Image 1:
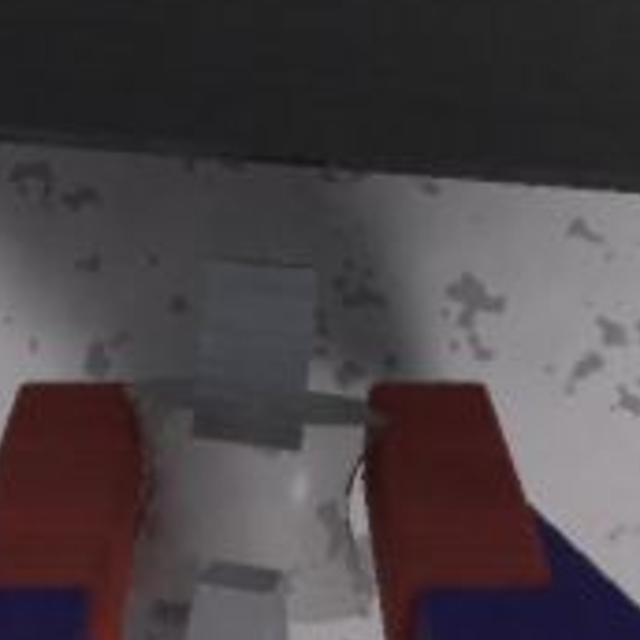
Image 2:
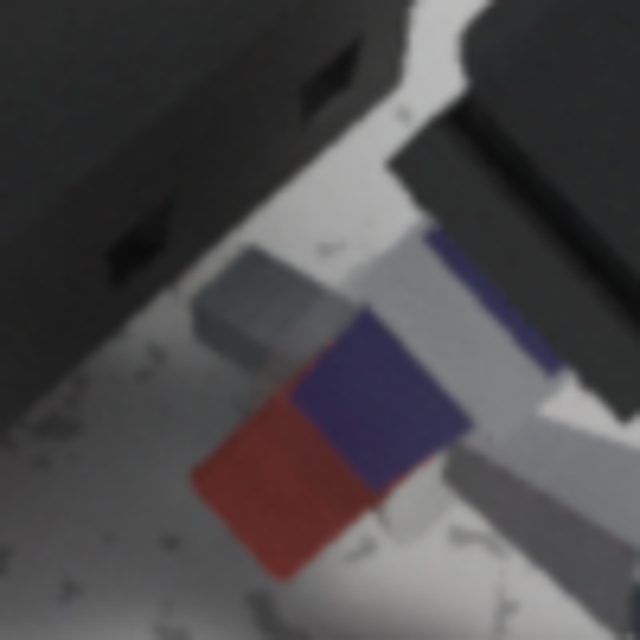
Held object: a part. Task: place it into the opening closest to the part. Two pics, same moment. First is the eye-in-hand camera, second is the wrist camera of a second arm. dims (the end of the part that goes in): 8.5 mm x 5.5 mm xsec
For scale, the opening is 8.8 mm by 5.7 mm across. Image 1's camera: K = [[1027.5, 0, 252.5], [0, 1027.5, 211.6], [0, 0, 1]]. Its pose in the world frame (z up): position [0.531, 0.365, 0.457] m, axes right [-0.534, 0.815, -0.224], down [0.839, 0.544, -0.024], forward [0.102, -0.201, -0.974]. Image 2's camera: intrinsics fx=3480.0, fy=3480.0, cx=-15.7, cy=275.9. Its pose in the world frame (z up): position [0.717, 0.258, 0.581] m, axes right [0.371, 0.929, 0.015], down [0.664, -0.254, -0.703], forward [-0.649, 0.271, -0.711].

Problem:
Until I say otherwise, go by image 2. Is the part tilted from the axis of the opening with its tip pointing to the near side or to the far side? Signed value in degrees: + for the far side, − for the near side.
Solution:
0
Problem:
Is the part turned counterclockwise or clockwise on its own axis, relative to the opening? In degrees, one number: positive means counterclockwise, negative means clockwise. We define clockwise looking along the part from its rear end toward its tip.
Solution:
0
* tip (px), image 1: (269, 263)
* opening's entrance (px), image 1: (280, 159)
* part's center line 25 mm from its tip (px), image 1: (240, 584)
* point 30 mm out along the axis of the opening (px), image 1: (245, 544)
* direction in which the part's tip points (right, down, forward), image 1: [0.09, -1.00, 0.01]
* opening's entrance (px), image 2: (140, 247)
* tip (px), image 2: (217, 293)
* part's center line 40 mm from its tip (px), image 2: (635, 539)
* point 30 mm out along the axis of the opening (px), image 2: (440, 425)
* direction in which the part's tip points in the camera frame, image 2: [-0.76, -0.46, 0.45]
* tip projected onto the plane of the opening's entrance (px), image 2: (139, 247)
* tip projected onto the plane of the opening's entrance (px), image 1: (279, 159)
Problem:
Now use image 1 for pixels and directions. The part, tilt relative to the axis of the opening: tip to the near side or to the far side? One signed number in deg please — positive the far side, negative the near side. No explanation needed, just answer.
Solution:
0
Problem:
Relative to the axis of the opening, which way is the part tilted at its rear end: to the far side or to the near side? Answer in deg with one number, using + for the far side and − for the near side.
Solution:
0
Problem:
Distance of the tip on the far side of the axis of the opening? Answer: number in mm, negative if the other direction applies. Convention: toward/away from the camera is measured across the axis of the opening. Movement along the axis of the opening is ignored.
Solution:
0.0
